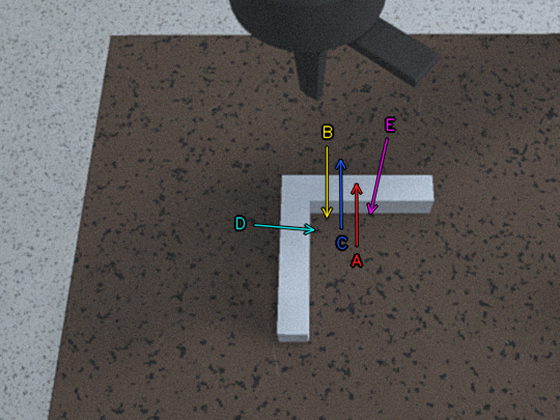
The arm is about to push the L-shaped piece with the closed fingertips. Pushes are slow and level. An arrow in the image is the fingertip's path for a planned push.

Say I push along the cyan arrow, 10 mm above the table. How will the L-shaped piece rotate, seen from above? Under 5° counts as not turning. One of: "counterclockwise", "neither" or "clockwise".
neither
